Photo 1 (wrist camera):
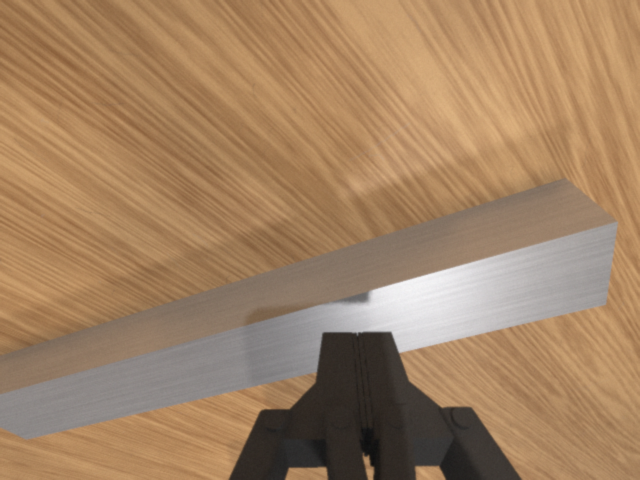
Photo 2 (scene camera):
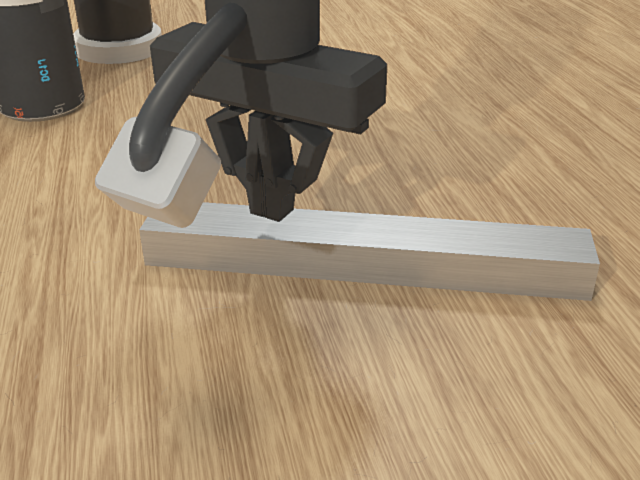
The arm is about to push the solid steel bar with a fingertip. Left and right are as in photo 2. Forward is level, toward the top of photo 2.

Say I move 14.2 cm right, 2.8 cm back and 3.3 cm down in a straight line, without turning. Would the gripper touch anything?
Yes
